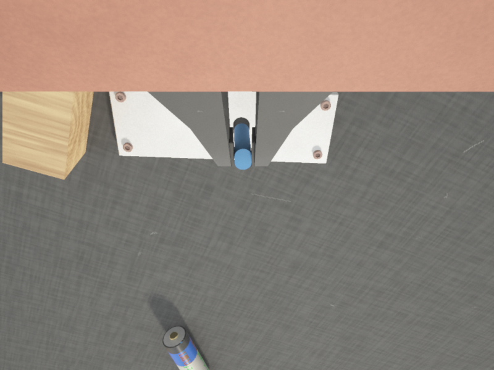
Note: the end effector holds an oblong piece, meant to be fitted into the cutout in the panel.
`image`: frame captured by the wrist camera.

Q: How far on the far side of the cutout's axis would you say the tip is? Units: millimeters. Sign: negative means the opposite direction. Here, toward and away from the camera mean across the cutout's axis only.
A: -3
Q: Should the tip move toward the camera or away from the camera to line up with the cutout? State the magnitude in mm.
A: 3 mm away
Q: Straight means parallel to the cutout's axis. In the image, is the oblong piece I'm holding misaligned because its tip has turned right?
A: No
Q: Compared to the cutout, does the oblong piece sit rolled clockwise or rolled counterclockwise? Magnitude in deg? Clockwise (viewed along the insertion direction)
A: 2 degrees counterclockwise
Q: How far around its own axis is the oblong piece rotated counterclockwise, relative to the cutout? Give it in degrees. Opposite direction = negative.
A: 2
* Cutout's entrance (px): (241, 127)
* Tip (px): (241, 133)
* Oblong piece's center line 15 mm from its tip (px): (242, 147)
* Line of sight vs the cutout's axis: 24 degrees
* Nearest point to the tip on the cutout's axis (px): (240, 139)
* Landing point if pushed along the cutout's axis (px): (241, 121)
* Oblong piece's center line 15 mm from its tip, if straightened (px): (241, 147)
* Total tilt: 2 degrees
